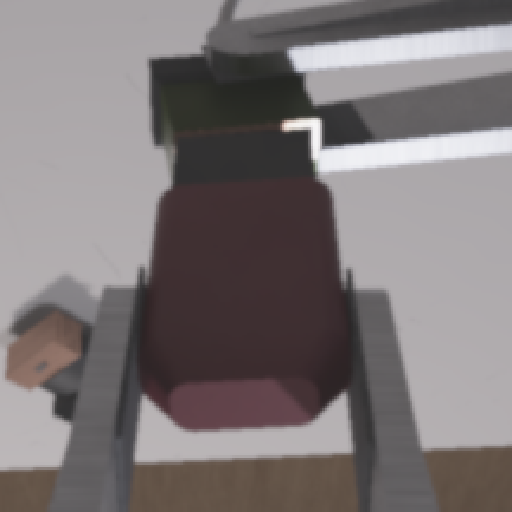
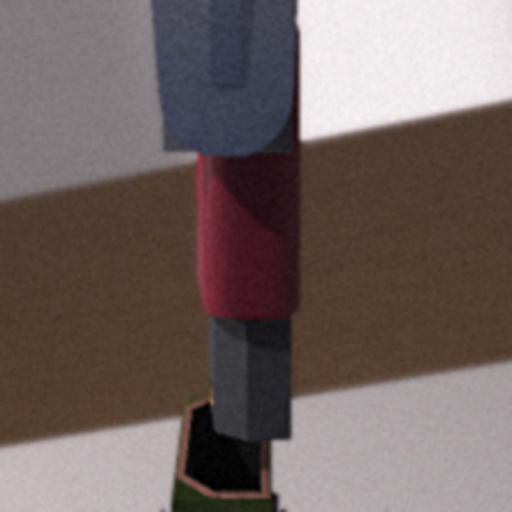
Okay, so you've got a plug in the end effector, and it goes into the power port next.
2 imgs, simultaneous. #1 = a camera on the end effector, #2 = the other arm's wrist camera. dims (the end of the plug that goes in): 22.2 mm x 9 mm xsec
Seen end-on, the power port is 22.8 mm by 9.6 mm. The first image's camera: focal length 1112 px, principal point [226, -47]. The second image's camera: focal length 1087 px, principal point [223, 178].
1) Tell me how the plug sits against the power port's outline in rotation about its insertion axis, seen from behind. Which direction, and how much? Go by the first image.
Counterclockwise, 5 degrees
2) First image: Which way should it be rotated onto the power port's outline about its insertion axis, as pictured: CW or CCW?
CW
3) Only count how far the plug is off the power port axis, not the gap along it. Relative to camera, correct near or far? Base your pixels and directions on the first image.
Far
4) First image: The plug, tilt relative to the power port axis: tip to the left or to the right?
right
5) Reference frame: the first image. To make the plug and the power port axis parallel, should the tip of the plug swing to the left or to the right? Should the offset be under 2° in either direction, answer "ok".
left
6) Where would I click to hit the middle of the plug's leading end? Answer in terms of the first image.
[246, 155]
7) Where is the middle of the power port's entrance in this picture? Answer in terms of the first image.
[246, 155]
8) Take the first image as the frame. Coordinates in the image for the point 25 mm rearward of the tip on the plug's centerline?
[245, 249]
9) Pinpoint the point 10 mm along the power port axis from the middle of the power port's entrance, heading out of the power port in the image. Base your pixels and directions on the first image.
[258, 188]
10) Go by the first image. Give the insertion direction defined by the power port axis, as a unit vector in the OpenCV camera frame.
[-0.16, -0.36, 0.92]
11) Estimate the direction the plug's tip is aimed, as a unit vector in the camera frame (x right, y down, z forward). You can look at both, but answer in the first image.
[0.02, -0.38, 0.92]
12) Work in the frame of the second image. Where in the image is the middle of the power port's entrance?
[224, 441]
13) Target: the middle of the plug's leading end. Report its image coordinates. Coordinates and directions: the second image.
[246, 410]
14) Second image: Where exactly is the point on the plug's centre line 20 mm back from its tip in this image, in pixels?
[246, 259]
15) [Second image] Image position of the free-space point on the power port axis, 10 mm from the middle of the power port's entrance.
[225, 373]
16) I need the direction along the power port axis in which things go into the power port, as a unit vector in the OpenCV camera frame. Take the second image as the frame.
[0.00, 0.95, 0.31]
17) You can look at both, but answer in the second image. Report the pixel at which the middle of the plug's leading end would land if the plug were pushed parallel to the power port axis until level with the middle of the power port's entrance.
[246, 438]
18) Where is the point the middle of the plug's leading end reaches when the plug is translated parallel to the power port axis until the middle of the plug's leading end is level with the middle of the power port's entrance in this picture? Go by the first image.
[241, 142]
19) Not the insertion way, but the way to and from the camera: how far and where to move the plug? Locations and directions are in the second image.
0.8 mm closer to the camera
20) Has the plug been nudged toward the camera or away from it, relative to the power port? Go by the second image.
Away from it
